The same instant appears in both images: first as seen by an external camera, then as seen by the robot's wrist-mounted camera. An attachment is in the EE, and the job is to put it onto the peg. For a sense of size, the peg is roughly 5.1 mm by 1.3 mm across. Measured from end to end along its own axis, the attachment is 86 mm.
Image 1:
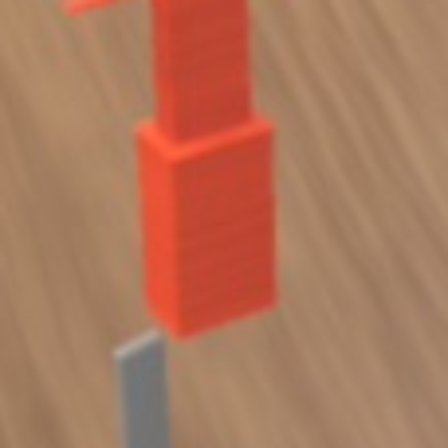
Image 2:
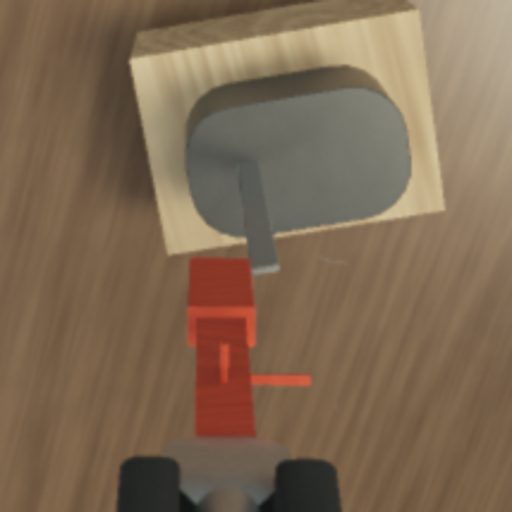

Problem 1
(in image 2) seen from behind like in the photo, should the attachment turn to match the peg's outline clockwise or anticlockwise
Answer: anticlockwise
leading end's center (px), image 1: (210, 306)
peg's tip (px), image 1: (138, 340)
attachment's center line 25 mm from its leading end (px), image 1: (201, 69)
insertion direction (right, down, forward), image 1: [-0.02, 0.82, 0.57]
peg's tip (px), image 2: (264, 270)
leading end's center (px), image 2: (219, 274)
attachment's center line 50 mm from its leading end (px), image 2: (224, 439)
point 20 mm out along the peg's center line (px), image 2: (273, 324)
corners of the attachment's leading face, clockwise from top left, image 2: (189, 256), (250, 257), (249, 292), (189, 291)
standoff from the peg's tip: 0 mm
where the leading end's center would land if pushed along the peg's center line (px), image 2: (219, 274)
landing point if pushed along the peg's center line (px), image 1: (210, 308)

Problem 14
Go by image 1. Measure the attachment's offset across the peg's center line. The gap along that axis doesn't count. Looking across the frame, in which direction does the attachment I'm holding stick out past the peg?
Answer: To the right.

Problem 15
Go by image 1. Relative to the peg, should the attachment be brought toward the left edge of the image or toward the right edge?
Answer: It should be brought toward the left edge.

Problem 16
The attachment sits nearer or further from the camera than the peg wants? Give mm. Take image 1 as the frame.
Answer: Further, 4 mm.
